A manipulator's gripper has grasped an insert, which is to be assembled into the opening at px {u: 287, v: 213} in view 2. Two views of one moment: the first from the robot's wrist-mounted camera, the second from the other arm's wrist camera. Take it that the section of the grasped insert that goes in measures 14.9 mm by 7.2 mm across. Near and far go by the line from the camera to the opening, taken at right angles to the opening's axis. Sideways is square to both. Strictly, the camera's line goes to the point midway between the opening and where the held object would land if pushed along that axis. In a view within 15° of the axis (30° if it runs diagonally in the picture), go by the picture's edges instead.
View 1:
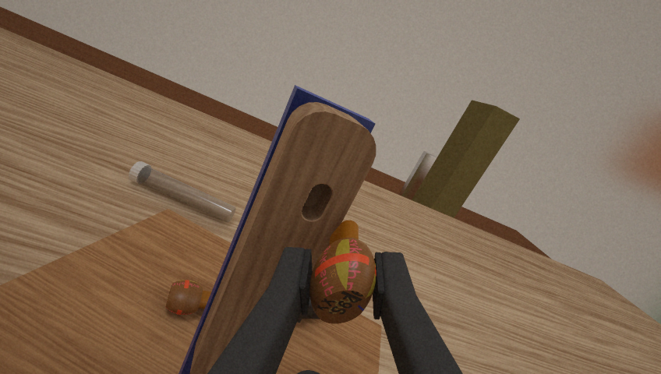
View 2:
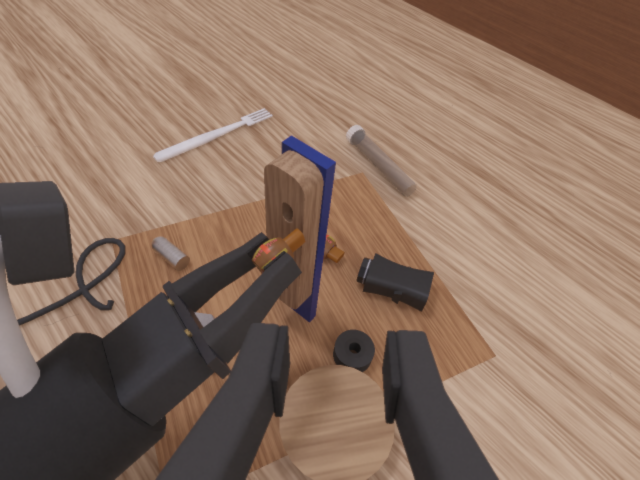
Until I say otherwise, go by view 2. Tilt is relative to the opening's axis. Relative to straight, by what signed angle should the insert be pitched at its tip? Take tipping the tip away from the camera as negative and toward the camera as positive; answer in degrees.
-18°

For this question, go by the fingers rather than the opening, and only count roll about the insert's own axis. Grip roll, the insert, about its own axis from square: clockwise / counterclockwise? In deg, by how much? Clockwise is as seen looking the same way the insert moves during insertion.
clockwise, 30°

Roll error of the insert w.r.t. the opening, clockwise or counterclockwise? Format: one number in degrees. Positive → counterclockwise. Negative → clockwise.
-4

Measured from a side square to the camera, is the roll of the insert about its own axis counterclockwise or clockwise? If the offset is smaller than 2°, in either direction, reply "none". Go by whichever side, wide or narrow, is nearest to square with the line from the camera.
counterclockwise

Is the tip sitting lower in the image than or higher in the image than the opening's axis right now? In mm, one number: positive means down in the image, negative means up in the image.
16.1
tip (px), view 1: [343, 232]
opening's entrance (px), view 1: [317, 203]
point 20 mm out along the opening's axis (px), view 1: [327, 232]
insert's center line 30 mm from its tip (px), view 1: [341, 299]
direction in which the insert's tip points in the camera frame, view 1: [0.06, -0.59, 0.81]
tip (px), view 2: [301, 235]
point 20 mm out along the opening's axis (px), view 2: [264, 231]
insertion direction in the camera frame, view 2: [0.63, -0.58, 0.52]
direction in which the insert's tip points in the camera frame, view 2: [0.75, -0.63, 0.22]
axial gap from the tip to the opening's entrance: 3.1 mm
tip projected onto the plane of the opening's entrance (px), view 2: [304, 232]
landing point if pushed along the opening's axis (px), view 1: [342, 228]

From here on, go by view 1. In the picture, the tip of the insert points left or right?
right
